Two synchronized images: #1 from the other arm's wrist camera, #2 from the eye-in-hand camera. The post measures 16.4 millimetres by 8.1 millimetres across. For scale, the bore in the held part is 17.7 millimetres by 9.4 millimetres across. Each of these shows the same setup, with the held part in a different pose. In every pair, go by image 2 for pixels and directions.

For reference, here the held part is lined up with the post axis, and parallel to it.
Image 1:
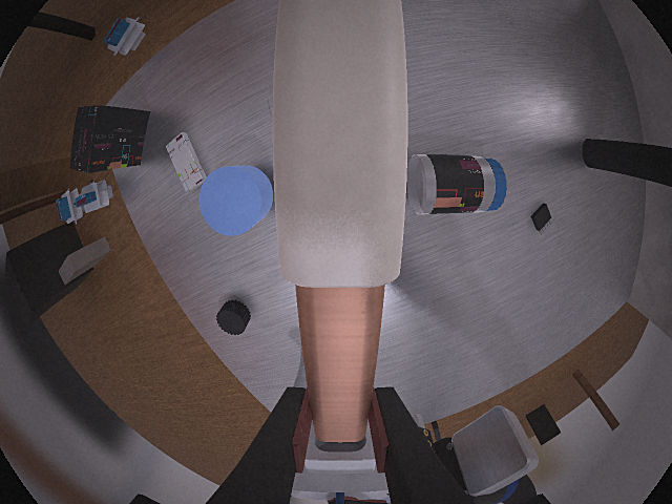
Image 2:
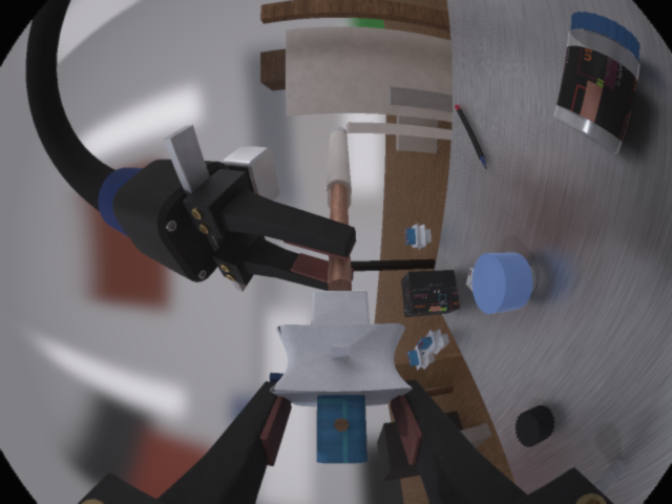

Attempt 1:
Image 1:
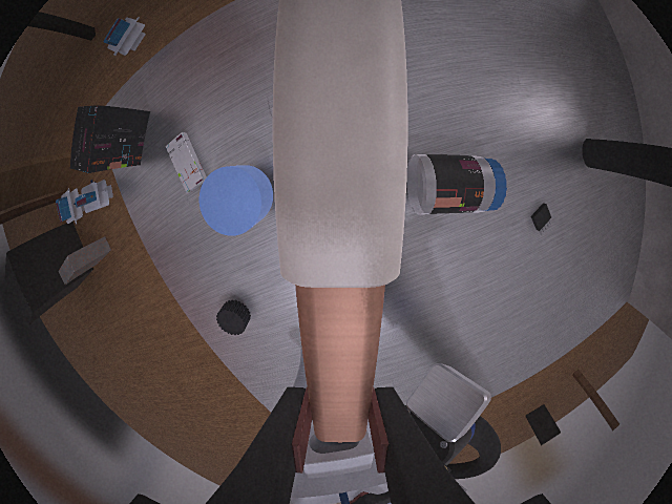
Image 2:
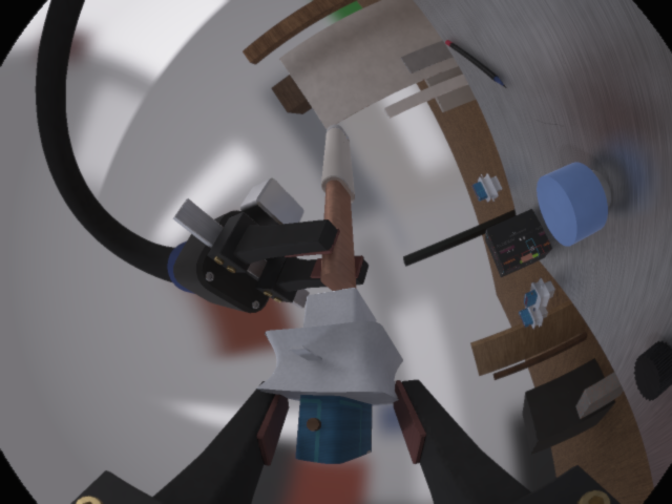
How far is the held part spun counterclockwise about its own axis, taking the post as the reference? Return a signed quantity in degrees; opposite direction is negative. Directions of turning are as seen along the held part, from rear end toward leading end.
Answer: -11

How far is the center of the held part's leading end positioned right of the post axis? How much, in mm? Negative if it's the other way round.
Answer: 2

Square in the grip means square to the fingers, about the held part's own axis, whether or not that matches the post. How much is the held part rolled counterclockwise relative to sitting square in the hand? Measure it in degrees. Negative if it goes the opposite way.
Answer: 21

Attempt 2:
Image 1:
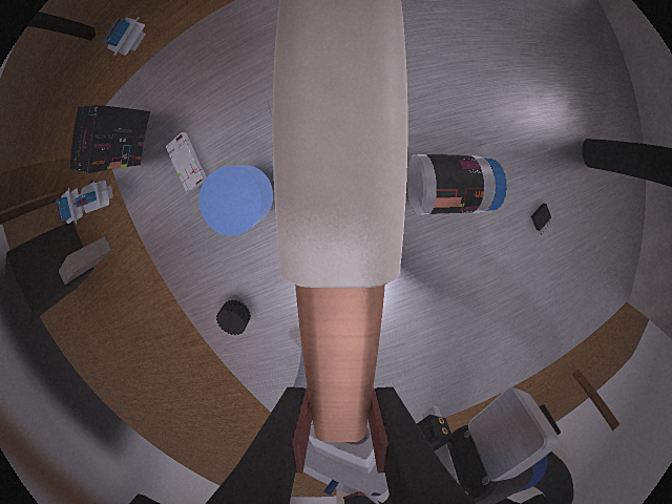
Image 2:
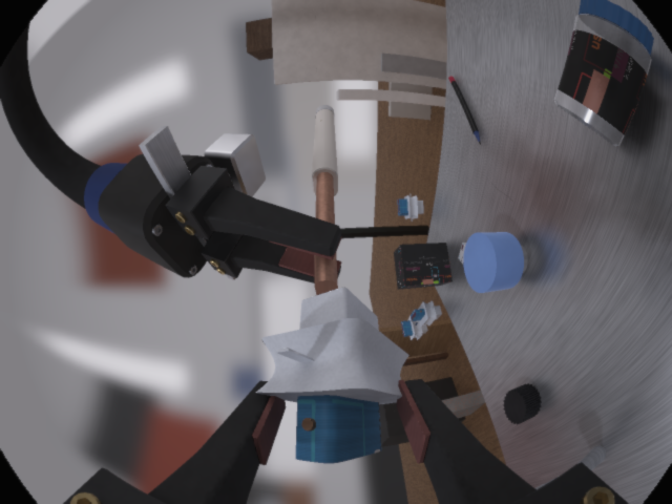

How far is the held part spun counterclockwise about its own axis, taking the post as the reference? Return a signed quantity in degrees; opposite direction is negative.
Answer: 30

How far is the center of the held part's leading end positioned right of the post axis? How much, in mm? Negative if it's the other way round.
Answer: 5

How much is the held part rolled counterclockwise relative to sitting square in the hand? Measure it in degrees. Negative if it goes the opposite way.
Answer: 30
